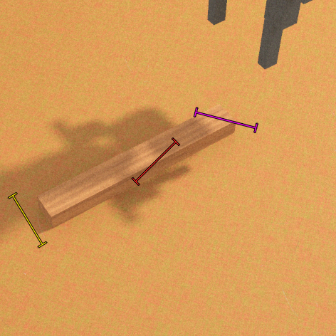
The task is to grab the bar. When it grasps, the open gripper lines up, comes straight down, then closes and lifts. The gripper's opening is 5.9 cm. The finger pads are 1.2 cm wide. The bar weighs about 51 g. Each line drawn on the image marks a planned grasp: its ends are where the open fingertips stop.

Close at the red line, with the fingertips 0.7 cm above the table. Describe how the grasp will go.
A finger hits the bar on the way in.
